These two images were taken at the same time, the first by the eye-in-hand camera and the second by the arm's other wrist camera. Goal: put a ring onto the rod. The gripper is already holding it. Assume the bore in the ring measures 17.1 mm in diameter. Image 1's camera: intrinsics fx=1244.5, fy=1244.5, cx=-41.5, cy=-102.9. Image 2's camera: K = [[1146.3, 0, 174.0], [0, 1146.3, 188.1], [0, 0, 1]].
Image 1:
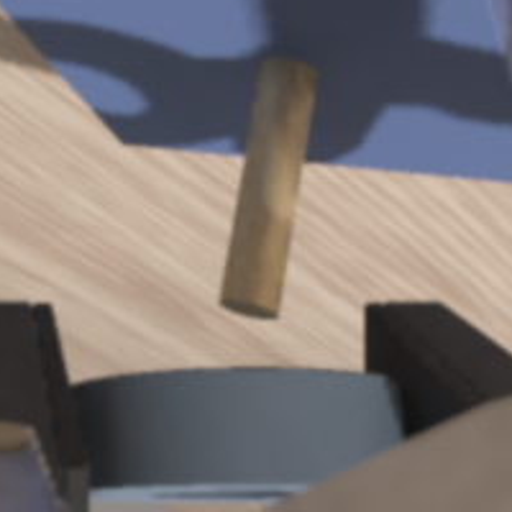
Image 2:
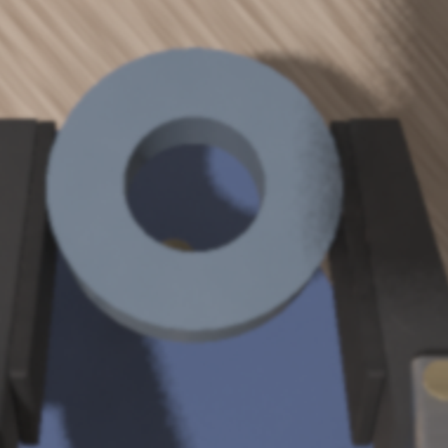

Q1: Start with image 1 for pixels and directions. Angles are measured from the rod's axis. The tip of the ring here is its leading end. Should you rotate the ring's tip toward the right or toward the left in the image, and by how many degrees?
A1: Toward the right, 16°
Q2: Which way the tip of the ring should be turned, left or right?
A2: It should be turned to the right.
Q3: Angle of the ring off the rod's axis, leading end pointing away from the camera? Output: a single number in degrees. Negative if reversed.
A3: -3
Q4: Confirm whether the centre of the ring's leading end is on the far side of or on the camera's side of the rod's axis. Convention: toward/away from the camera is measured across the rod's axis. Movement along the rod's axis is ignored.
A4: Far side
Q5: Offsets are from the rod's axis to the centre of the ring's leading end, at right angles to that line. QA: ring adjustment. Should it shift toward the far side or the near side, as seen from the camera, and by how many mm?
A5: Near side, 6 mm
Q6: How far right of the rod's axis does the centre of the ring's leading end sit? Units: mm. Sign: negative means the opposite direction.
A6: -1
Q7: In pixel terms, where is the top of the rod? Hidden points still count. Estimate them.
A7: (248, 310)
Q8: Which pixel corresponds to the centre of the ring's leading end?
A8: (223, 389)
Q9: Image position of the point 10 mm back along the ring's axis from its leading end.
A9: (233, 493)
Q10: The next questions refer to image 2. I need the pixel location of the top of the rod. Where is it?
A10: (175, 262)
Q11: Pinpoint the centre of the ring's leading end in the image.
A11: (193, 206)
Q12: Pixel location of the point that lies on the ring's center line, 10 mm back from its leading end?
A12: (194, 183)
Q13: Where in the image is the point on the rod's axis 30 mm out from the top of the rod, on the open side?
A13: (252, 207)
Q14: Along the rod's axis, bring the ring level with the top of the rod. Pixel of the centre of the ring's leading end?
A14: (176, 219)
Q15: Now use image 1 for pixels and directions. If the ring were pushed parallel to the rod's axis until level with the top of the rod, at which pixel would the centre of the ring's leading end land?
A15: (235, 320)
